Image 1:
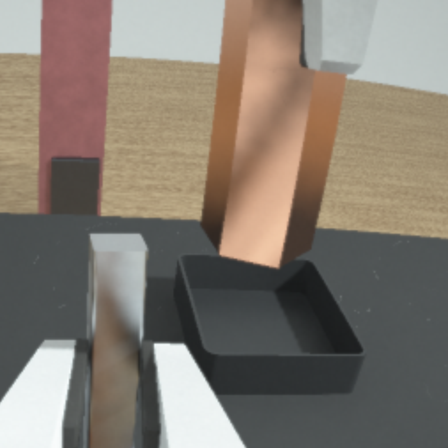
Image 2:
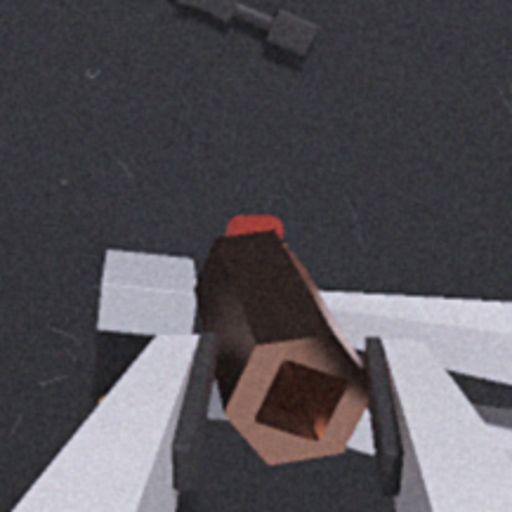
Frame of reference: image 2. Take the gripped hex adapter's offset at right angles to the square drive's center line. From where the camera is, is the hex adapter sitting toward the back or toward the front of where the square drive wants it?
front

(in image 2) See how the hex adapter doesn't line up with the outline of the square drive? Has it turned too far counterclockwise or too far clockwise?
clockwise

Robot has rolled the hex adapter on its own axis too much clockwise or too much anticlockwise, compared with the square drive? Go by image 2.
clockwise

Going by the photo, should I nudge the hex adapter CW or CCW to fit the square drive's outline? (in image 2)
Nudge it 24° CCW.

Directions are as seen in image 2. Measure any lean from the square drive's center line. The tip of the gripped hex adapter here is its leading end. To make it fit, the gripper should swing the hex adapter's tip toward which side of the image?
Right

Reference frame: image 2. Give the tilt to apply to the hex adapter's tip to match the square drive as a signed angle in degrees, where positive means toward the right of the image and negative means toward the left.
+11°

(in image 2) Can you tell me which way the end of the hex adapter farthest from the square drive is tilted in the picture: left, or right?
Right
